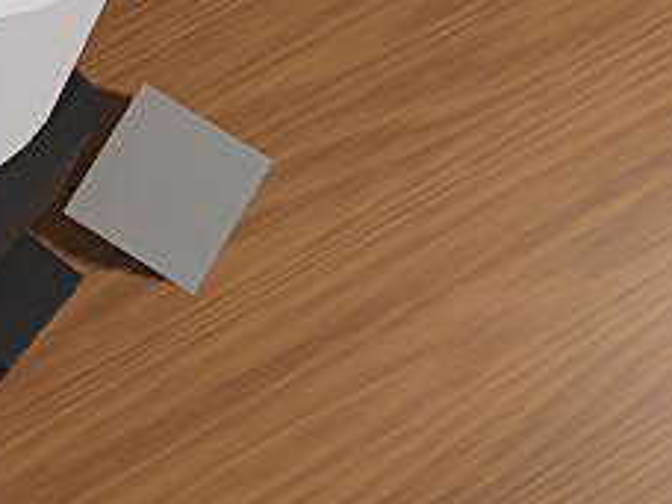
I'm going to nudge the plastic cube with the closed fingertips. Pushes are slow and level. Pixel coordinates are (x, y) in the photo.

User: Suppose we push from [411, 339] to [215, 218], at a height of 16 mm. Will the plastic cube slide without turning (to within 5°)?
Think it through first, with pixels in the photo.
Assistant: In the photo, it goes mostly left.
The center of mass is at [170, 190].
The push's line passes through the center of mass.
Pushing left, through the center of mass, slides it with almost no turn.
Answer: Yes
